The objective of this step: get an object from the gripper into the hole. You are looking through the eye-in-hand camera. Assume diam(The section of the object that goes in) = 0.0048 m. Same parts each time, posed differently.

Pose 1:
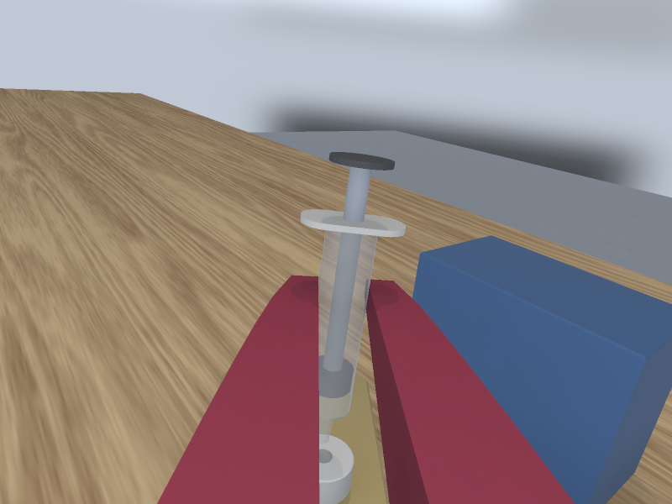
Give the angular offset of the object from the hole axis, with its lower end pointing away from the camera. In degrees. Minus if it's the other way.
-4.0
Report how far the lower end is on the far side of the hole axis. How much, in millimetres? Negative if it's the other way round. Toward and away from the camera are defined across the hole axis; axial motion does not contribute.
1.5
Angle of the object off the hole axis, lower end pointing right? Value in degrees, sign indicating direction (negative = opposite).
-1.8
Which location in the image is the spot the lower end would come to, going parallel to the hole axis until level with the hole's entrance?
(320, 451)

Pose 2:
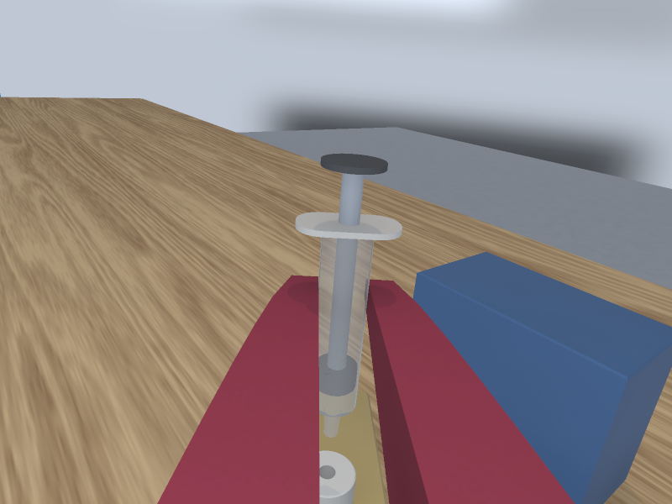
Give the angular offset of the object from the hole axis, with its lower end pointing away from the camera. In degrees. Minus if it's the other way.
0.0
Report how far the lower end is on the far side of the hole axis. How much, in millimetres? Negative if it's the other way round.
0.0
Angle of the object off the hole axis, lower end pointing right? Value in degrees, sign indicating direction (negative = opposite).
0.1
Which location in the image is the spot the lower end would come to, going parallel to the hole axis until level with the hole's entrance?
(327, 472)

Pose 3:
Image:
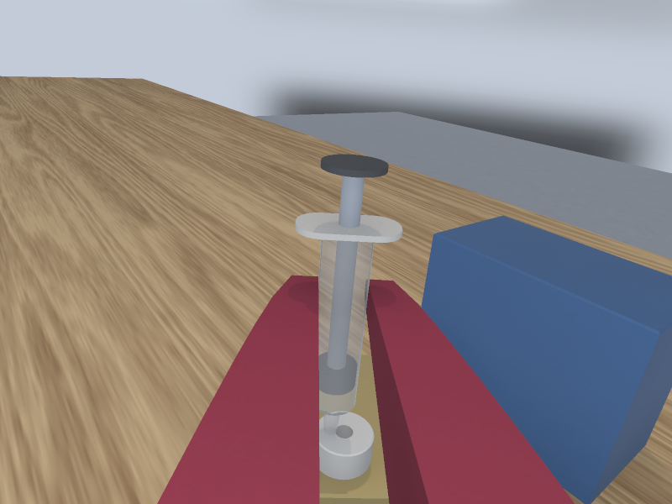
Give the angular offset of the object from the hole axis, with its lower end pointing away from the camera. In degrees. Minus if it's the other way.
0.0
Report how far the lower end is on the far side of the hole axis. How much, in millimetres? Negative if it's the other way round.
-0.4
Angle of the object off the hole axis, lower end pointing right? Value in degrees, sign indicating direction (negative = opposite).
0.0
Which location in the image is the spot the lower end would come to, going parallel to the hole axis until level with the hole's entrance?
(330, 431)

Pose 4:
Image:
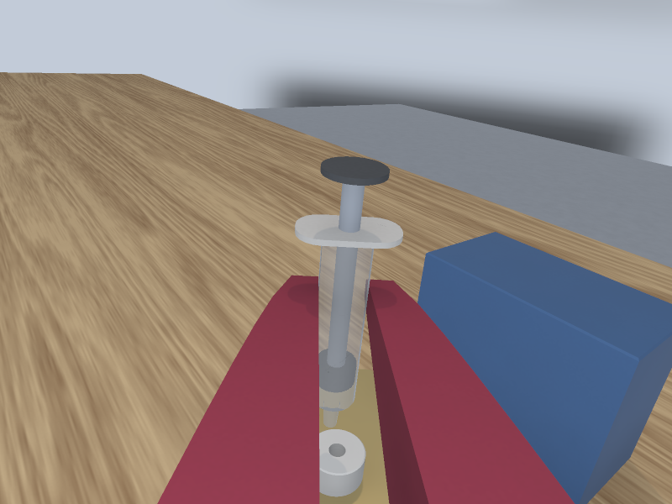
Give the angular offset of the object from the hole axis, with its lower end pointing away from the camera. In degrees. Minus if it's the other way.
3.1
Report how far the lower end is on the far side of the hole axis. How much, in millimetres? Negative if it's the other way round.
0.9
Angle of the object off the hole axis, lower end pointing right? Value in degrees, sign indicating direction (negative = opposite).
-0.3
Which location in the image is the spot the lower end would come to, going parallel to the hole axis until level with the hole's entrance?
(327, 446)

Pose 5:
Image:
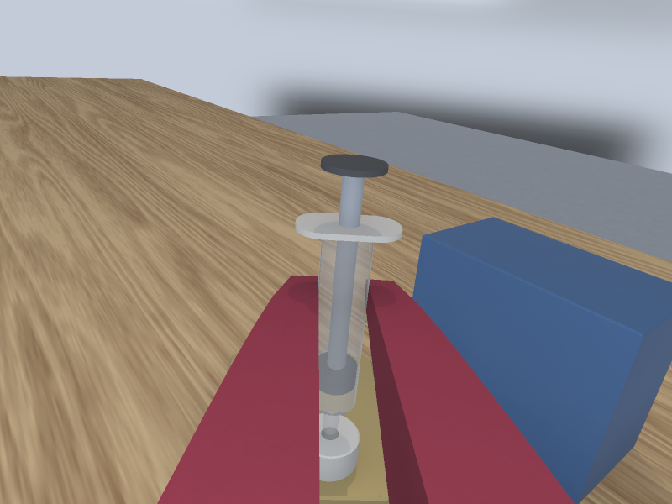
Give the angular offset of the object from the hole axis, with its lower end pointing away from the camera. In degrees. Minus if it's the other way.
0.0
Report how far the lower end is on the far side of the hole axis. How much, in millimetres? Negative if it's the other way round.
0.0
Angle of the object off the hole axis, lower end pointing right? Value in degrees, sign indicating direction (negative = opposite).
0.0
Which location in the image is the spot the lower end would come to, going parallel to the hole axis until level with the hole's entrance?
(329, 433)

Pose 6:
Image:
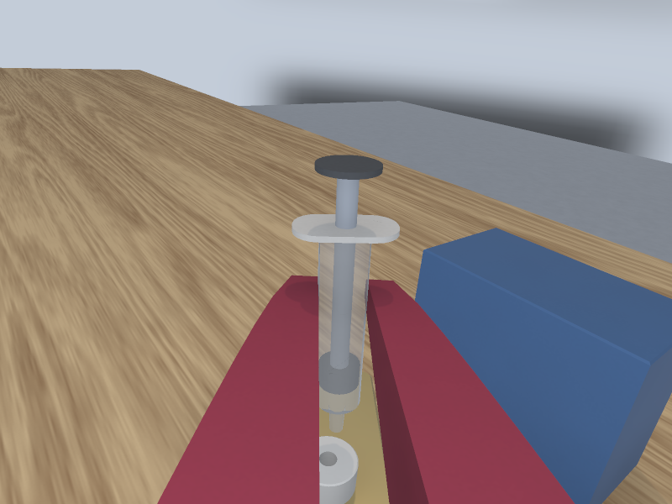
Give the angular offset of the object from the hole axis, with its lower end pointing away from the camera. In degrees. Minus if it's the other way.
0.3
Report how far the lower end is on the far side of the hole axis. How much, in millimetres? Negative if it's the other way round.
6.5
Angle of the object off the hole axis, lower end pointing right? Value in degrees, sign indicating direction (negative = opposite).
2.2
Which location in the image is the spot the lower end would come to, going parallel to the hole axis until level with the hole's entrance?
(334, 441)

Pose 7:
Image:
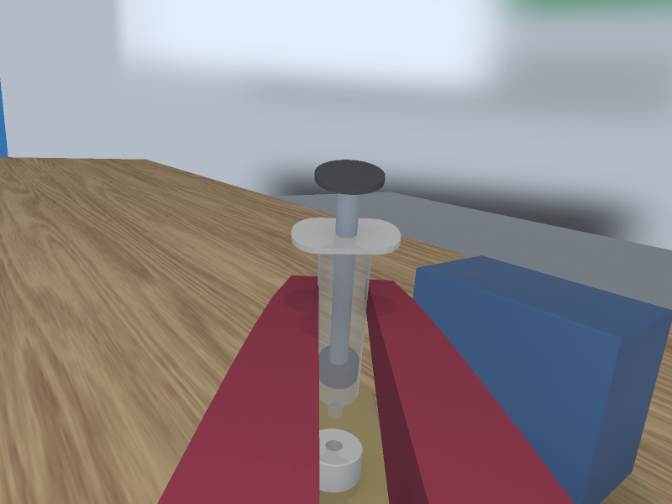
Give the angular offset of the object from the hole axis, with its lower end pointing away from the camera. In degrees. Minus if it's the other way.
18.1
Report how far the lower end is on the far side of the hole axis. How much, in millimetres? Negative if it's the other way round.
2.8
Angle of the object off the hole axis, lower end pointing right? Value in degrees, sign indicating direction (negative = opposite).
0.6
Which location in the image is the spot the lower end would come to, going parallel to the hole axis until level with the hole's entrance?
(333, 439)

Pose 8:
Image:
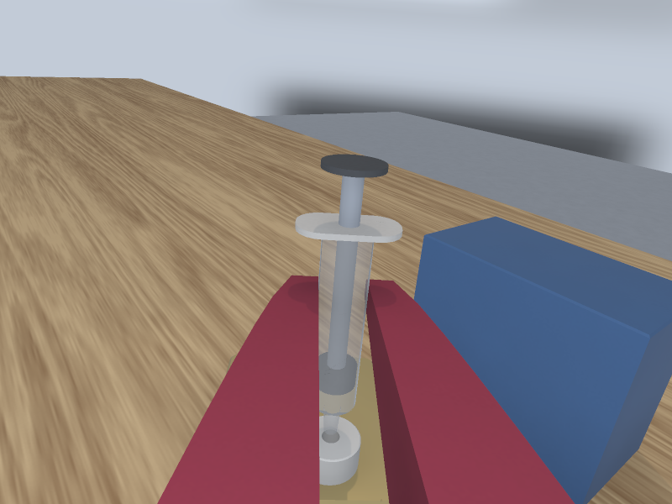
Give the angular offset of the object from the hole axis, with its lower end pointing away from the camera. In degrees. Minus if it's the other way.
0.0
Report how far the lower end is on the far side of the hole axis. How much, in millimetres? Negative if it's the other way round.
2.1
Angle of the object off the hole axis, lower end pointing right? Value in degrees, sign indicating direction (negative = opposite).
0.0
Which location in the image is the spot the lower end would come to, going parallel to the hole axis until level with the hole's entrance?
(330, 430)
